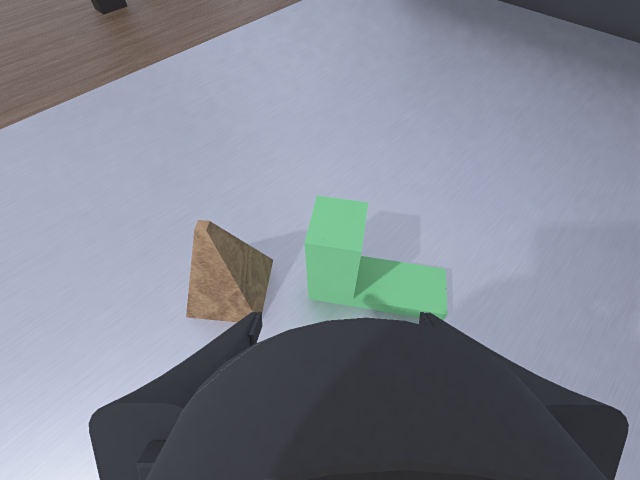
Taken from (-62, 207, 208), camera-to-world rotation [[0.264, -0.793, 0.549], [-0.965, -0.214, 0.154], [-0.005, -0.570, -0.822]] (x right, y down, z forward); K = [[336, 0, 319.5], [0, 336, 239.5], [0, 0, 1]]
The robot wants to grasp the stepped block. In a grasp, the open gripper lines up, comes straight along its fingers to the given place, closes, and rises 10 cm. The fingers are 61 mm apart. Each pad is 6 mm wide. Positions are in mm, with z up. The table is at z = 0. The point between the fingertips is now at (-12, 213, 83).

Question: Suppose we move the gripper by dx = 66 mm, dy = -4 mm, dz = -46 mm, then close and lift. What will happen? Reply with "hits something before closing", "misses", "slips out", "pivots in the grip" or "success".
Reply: hits something before closing
